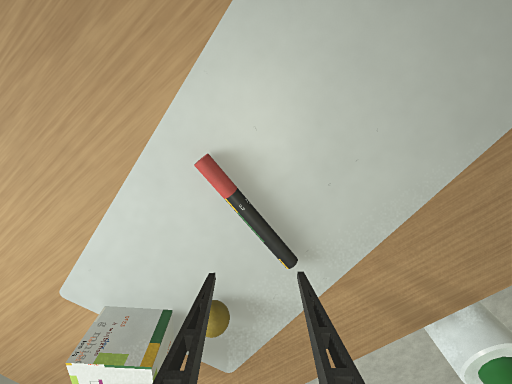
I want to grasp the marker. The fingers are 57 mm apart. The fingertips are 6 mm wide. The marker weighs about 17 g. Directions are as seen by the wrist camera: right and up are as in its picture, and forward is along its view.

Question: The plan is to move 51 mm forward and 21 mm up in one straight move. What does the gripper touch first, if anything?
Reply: Nothing

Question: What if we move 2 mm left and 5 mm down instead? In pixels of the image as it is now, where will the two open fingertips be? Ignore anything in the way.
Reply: [213, 282] and [295, 281]

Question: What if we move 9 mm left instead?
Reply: [203, 275] and [284, 274]

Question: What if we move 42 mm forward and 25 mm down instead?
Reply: [223, 287] and [288, 286]

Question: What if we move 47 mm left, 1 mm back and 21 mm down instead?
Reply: [147, 305] and [229, 304]
